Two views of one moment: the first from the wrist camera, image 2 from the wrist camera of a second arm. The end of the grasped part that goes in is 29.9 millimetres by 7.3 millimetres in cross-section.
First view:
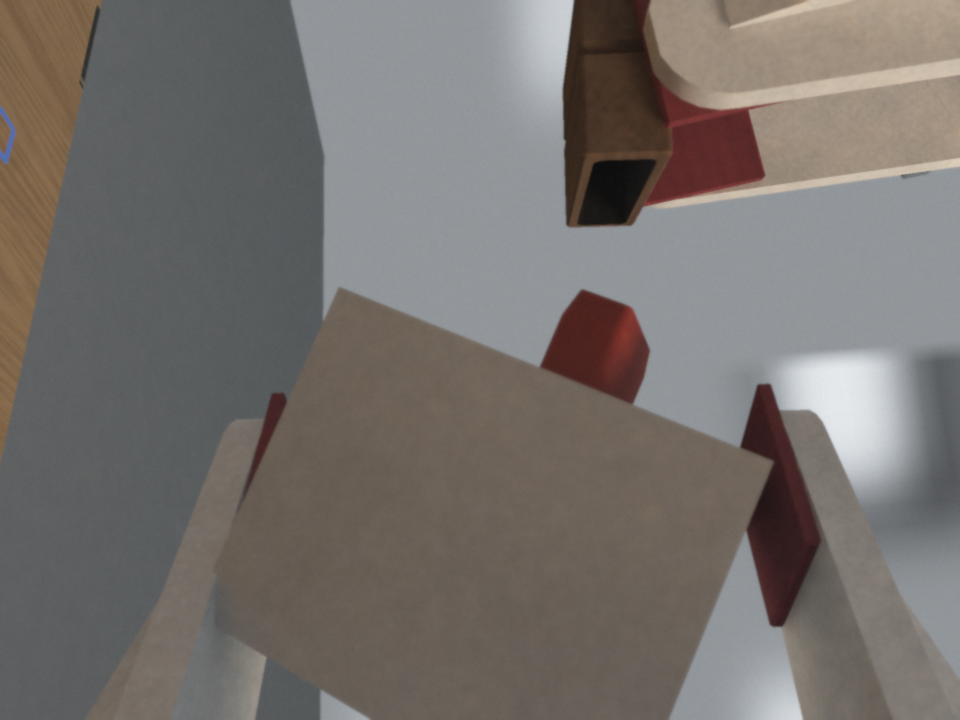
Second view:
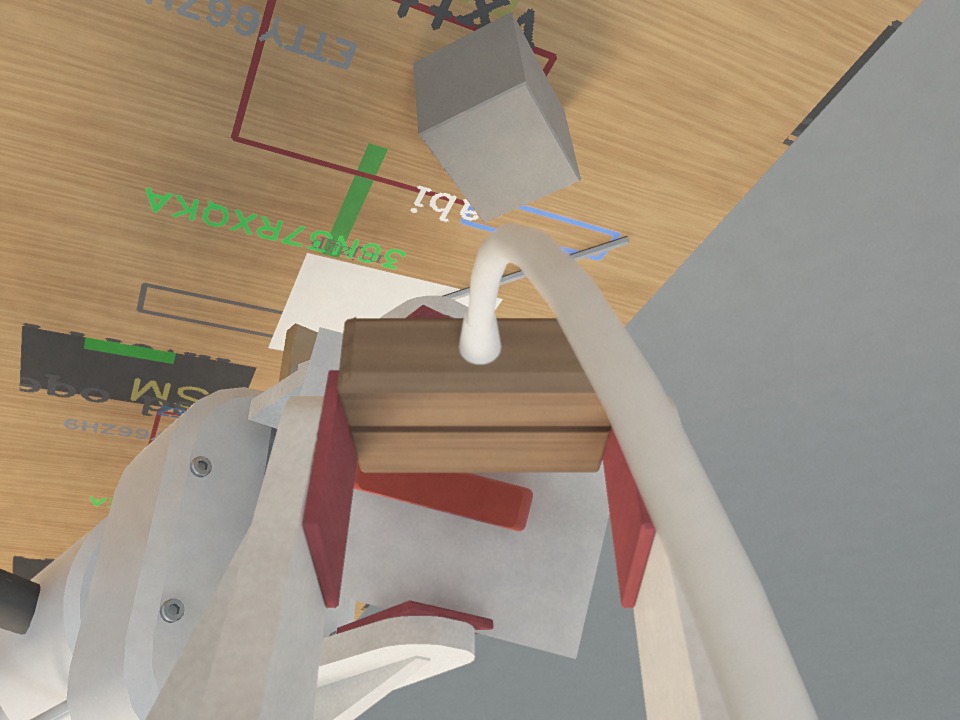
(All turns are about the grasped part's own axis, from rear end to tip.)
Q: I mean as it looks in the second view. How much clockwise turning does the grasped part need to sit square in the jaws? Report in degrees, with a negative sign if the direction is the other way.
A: -14

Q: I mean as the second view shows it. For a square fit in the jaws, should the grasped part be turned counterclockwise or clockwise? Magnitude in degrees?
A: counterclockwise, 14°
